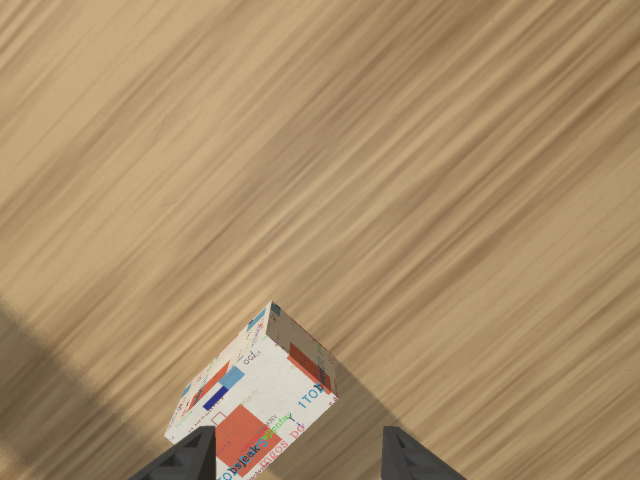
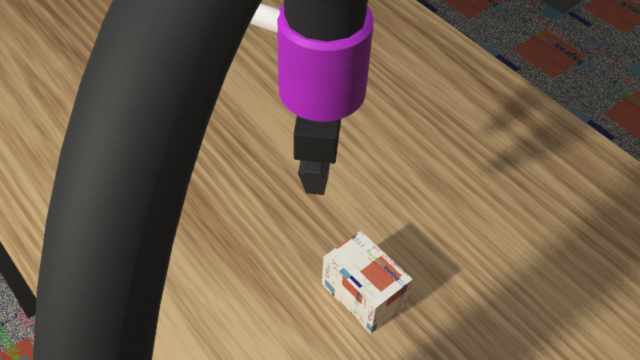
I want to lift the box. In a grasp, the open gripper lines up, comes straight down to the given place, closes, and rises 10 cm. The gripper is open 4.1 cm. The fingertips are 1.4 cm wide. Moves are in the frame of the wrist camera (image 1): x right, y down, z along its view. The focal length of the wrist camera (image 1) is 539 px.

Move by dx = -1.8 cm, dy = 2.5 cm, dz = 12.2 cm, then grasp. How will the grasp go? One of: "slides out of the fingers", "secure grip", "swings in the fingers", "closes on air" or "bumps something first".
bumps something first

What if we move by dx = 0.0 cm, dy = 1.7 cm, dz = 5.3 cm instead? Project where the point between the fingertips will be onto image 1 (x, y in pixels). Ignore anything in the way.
[305, 441]

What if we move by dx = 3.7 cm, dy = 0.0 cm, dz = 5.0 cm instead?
[413, 393]
